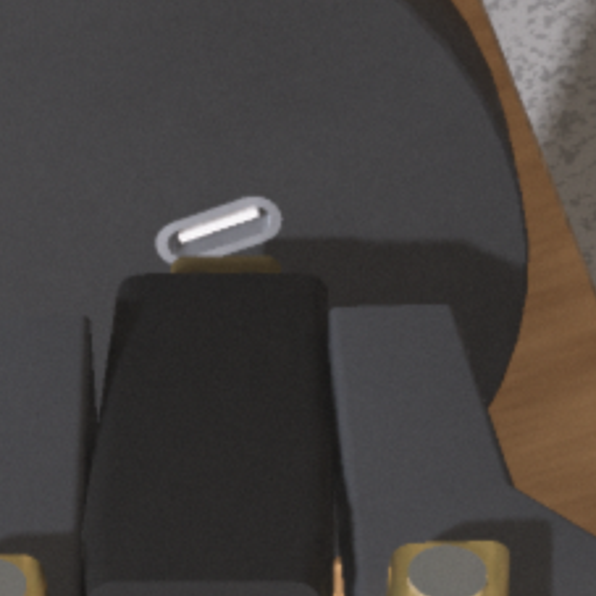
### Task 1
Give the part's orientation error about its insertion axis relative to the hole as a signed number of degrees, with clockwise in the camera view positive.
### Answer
21.2°

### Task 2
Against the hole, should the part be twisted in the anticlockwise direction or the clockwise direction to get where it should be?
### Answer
anticlockwise

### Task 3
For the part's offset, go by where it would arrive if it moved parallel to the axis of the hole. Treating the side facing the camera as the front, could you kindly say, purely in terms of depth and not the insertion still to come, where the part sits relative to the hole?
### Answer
In front of it

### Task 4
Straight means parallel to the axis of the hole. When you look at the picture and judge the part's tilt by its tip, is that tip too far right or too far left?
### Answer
The tip is too far right.

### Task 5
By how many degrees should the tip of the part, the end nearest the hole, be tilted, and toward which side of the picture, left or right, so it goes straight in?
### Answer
2.6° to the left

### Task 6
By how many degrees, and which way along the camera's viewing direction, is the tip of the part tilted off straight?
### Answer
10.1° away from the camera
